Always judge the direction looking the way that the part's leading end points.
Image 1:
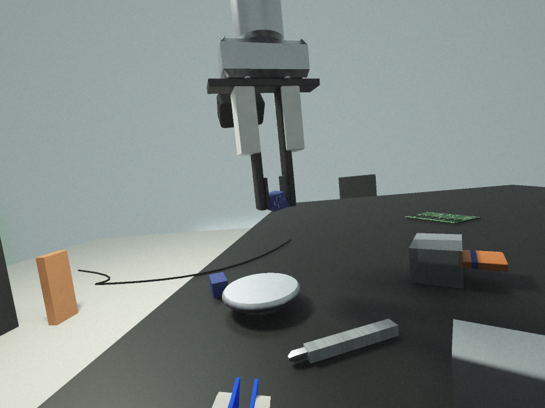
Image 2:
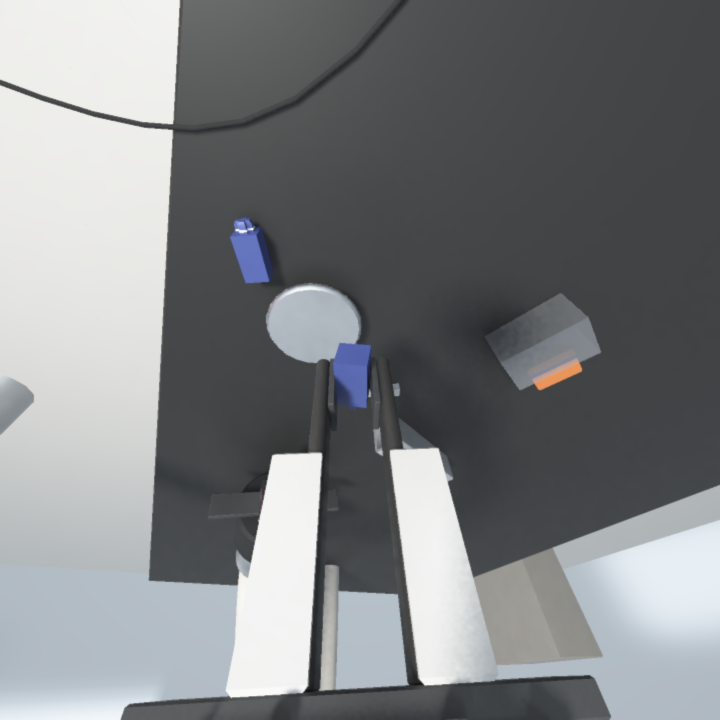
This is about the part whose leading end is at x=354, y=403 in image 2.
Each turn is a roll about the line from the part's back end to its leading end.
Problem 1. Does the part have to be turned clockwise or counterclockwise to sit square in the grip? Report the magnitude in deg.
counterclockwise, 11°
